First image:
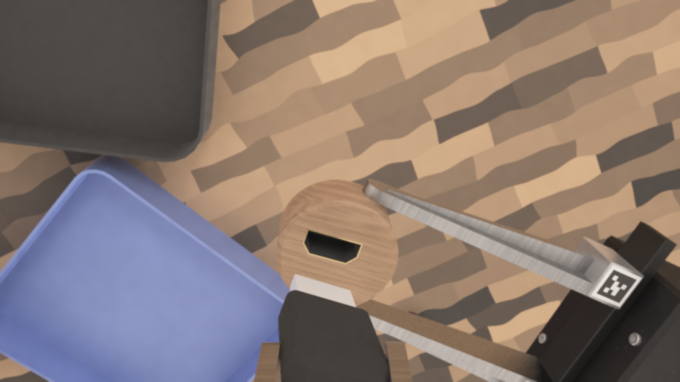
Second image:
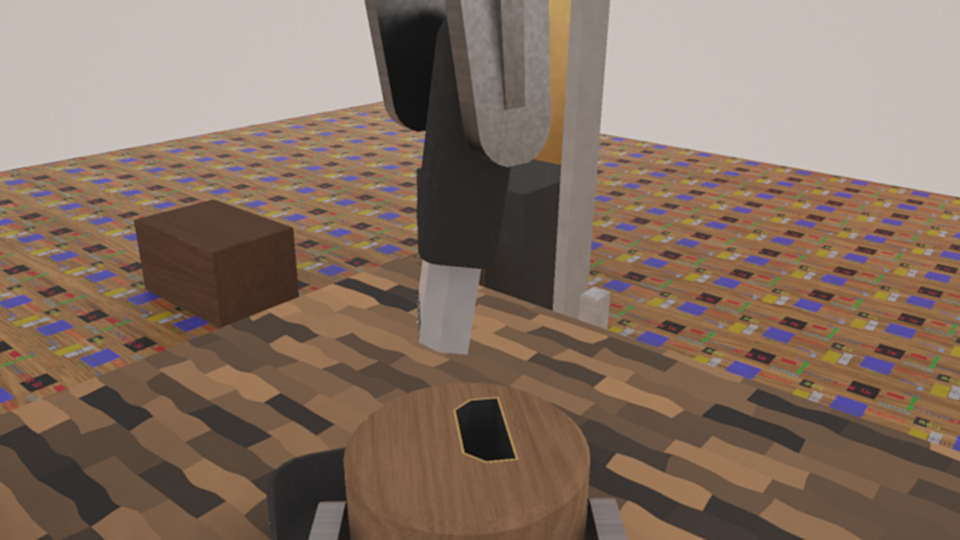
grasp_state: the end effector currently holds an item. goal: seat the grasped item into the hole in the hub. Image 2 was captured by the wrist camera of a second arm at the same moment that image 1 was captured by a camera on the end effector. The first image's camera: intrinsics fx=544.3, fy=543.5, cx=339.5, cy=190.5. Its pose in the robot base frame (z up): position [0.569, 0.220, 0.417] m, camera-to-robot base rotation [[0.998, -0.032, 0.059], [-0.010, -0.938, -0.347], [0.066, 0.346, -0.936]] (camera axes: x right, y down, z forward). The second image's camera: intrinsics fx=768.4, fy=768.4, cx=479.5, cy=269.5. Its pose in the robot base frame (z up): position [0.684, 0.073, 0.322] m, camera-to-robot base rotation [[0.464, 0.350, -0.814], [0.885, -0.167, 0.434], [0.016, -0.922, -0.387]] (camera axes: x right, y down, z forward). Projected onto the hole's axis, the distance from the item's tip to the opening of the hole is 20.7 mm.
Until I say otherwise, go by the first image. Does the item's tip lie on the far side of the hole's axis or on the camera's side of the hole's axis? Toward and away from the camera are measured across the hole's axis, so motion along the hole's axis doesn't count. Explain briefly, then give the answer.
The first image: tip at [318, 293], hole at [331, 247]
The second image: tip at [440, 326], hole at [482, 428]
Let g be the gap along the axis, d the offset away from the first image's camera, and s the offset to the right in the first image
s ≈ -5.4 mm
In the first image it looks 14.4 mm out along the axis: 0.46 g + 0.89 d + 0.03 s = 14.4
In the second image it looks 18.1 mm out along the axis: 0.82 g - 0.28 d - 0.49 s = 18.1
Solving: g = 20.8 mm, d = 5.6 mm
So: Far side
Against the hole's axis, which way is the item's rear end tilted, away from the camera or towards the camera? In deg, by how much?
Towards, 7 degrees
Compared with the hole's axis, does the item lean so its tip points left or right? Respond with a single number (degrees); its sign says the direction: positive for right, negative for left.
-5
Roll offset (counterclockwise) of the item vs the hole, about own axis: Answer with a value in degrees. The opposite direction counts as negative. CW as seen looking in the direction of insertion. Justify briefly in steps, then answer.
Across its tip, its midline runs from [290, 284] to [345, 301]
Matched to the hole, that would run from [290, 286] to [346, 299]
So it's rolled about 3° clockwise
So: -3
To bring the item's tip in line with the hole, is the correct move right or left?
Right
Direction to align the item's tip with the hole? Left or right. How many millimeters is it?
Right, 5.4 mm
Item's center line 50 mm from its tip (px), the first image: [337, 379]
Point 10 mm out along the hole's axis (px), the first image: [332, 261]
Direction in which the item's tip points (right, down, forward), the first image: [-0.13, -0.24, 0.96]
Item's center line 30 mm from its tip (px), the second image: [462, 166]
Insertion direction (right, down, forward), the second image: [0.00, 0.92, 0.39]
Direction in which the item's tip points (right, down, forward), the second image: [-0.14, 0.91, 0.39]
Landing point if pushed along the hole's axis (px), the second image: [442, 423]
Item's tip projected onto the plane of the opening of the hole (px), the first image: [317, 262]
